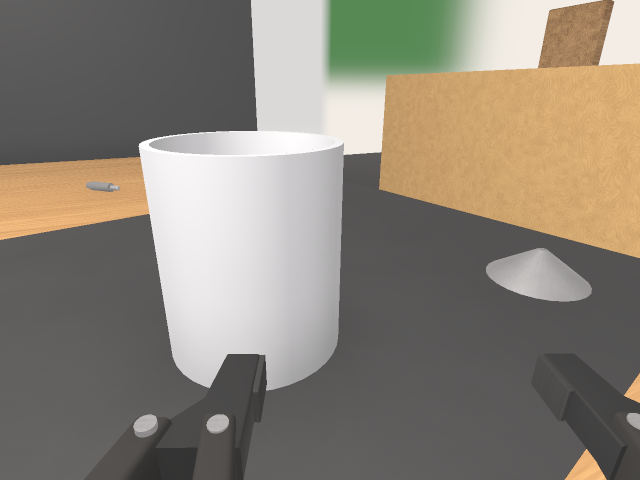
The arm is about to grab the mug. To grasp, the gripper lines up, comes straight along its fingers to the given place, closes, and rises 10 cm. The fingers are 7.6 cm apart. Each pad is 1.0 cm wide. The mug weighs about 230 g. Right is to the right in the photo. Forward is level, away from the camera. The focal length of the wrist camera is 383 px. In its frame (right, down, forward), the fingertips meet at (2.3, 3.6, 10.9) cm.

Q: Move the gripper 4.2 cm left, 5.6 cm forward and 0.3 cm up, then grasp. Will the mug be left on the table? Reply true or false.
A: true

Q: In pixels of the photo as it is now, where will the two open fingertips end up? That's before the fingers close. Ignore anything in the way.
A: (182, 269) and (364, 270)

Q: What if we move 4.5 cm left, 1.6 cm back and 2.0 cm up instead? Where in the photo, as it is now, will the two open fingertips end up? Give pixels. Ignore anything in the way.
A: (50, 345) and (389, 345)

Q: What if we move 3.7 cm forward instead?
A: (279, 301) and (483, 301)

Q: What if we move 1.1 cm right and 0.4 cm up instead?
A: (303, 356) and (574, 356)

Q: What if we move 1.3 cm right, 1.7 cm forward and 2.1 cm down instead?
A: (312, 385) and (531, 384)

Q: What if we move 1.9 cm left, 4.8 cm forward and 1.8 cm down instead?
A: (237, 325) and (419, 325)
